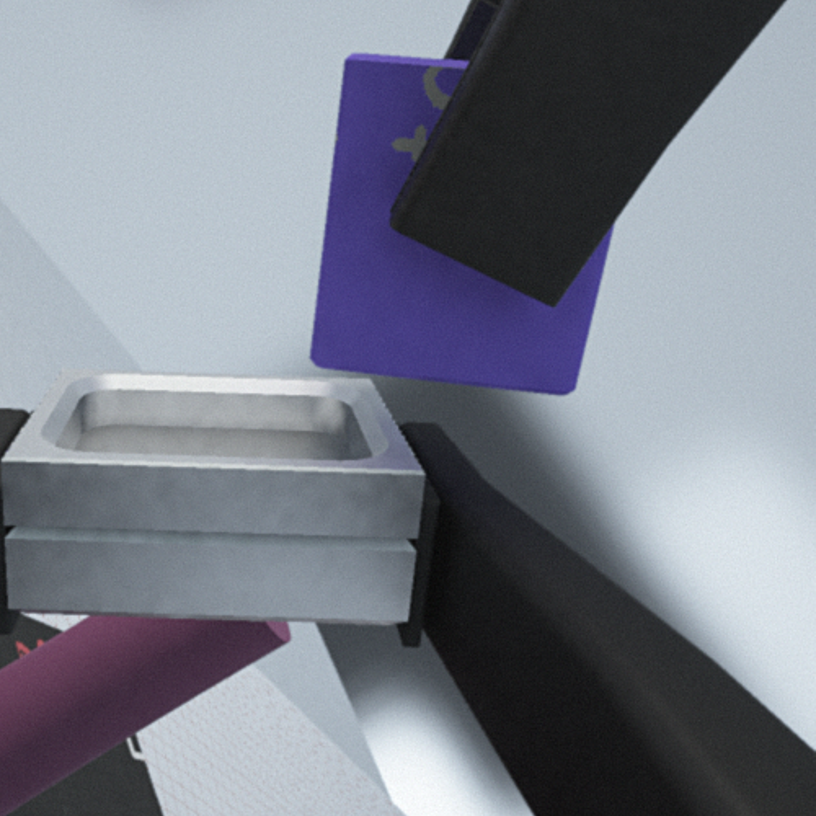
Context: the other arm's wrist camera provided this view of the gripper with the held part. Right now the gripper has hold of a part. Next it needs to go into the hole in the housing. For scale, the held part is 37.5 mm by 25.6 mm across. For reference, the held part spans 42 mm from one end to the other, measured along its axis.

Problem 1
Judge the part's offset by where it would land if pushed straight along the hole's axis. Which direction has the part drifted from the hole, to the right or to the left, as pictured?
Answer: It has drifted to the right.
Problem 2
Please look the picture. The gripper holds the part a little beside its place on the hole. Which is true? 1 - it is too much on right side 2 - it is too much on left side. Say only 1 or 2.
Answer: 1
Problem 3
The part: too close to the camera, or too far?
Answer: Too far
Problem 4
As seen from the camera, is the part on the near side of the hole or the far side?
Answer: far
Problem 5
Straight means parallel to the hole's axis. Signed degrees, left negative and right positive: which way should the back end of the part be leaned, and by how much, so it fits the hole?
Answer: -3°
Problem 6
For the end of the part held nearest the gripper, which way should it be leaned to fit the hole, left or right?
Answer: left
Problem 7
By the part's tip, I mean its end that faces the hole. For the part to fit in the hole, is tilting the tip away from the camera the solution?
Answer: No
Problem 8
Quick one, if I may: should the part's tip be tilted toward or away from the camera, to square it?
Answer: Toward
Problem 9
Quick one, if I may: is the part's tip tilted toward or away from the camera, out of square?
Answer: Away
